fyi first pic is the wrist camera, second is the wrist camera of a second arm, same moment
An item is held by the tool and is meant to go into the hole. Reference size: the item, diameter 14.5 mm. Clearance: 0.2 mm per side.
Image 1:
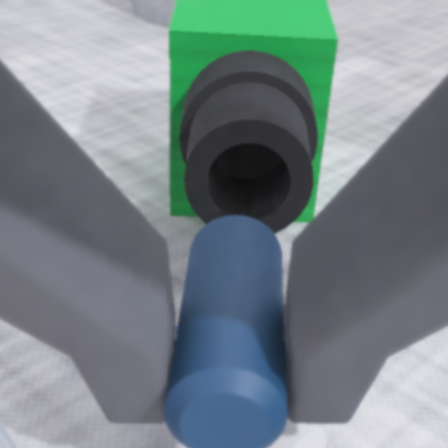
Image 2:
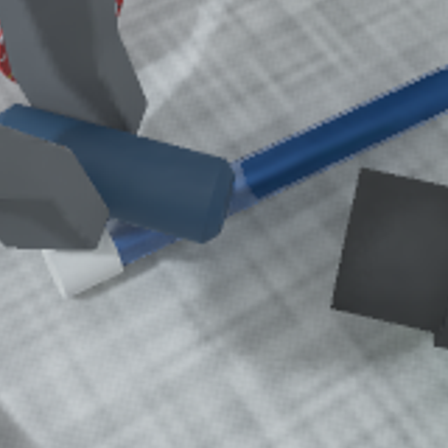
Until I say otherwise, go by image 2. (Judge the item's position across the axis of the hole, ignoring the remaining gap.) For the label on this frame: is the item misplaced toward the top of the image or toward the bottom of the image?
Top
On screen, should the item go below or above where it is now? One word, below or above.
below
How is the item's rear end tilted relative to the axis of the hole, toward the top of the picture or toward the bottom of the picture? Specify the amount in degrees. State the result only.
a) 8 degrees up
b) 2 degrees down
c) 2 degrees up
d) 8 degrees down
c
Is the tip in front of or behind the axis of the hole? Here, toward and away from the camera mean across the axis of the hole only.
behind
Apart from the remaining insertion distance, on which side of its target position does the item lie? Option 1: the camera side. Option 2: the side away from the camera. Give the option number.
2
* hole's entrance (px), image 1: (248,182)
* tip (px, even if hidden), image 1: (236,251)
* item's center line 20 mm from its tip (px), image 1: (231,324)
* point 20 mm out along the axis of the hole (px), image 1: (249,242)
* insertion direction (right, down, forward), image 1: [0.02, -0.65, 0.76]
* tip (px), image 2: (226,204)
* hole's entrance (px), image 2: (345,237)
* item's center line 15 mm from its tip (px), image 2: (139,181)
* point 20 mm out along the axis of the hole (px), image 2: (224,209)
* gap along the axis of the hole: 0.0201 m
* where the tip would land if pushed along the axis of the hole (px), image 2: (347,232)
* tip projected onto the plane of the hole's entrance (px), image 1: (237,190)
